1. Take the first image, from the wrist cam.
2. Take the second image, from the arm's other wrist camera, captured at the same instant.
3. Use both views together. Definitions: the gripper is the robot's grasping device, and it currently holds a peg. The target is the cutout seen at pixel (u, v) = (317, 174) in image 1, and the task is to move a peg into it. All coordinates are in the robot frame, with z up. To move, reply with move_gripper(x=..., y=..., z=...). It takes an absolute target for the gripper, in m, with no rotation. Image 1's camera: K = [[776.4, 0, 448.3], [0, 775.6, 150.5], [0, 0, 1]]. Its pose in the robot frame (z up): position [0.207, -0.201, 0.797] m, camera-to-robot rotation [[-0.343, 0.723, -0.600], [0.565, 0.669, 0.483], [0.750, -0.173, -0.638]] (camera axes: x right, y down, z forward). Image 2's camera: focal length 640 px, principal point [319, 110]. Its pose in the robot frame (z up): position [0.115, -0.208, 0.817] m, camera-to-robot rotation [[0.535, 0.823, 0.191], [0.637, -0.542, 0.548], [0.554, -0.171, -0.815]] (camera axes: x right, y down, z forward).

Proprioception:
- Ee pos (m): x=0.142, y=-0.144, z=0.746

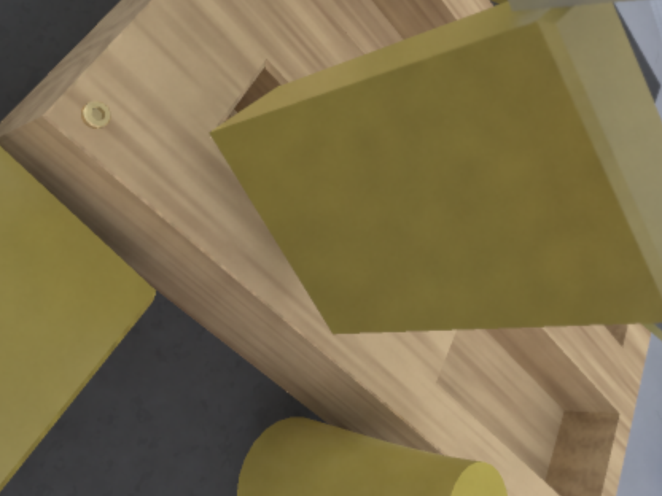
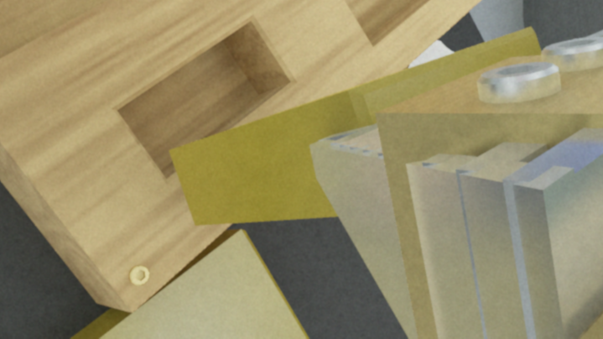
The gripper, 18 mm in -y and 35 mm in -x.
move_gripper(x=0.107, y=-0.162, z=0.746)

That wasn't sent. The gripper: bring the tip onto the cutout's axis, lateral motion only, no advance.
move_gripper(x=0.126, y=-0.138, z=0.746)
